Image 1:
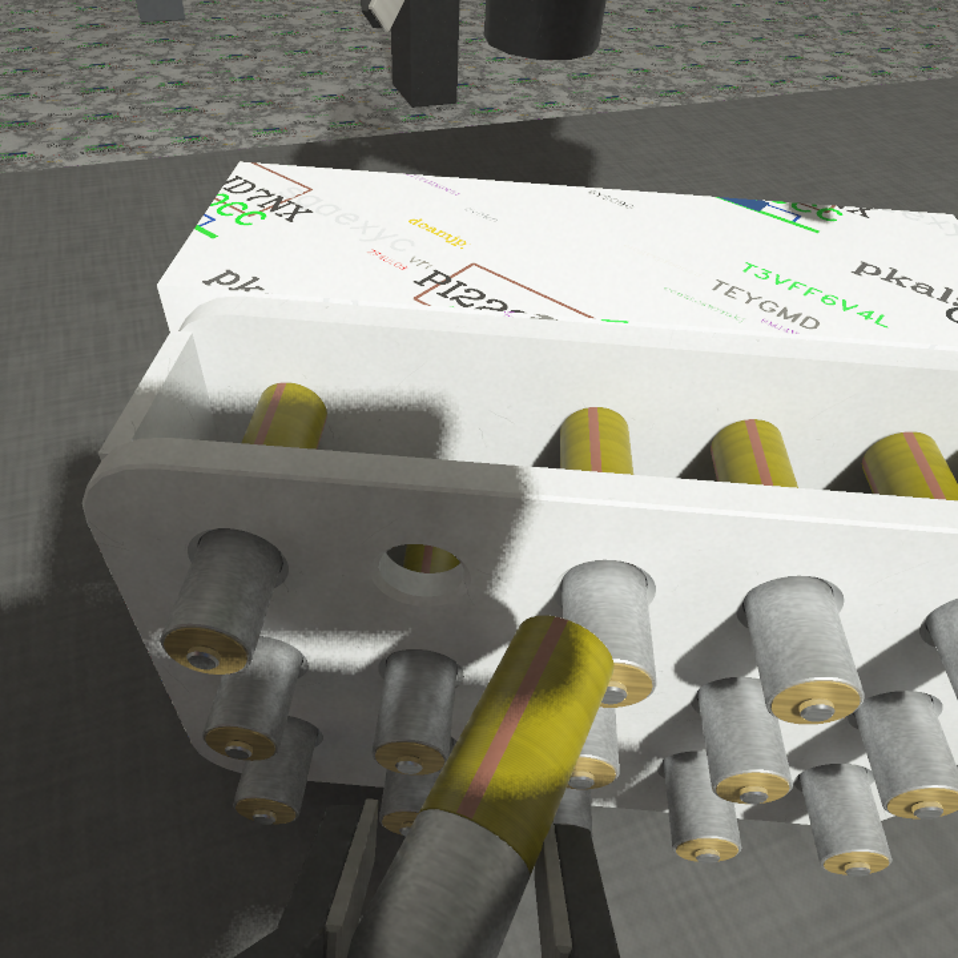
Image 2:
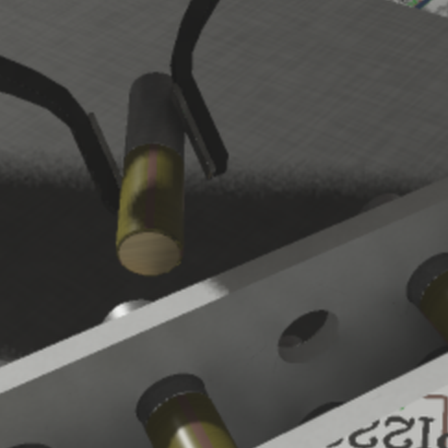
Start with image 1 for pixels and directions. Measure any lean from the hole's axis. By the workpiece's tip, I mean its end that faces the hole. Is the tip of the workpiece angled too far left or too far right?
Too far right
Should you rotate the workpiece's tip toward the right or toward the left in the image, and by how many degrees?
Toward the left, 22°
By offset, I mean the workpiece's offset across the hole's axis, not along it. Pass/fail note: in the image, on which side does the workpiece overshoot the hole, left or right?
Right
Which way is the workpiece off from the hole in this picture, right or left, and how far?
Right, 17.0 mm
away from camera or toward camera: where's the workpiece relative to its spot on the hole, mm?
toward camera, 10.3 mm
